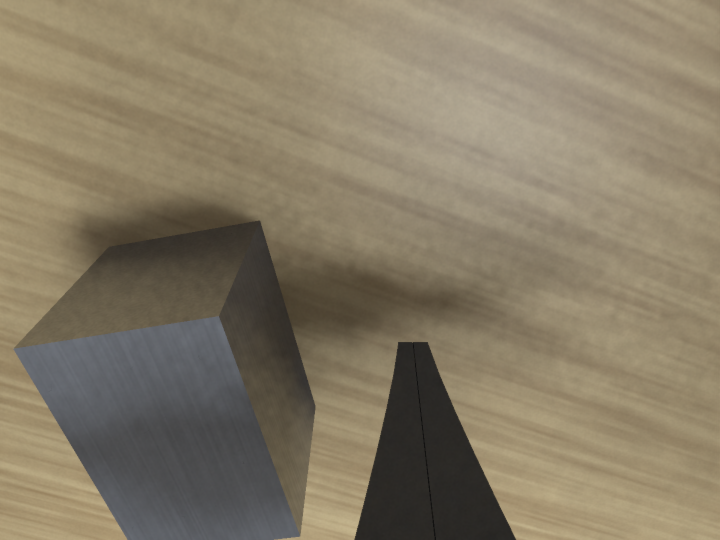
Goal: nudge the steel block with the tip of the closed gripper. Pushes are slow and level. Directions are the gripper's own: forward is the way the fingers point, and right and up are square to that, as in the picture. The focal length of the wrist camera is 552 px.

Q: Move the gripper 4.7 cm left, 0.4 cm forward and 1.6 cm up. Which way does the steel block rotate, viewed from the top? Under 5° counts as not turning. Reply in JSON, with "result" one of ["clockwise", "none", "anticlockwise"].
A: {"result": "anticlockwise"}

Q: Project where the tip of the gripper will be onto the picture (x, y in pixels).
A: (191, 290)

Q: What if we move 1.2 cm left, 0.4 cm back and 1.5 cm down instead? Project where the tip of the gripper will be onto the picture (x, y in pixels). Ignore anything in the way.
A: (355, 405)

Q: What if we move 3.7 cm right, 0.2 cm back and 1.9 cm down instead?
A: (557, 408)

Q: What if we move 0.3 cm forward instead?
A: (410, 343)
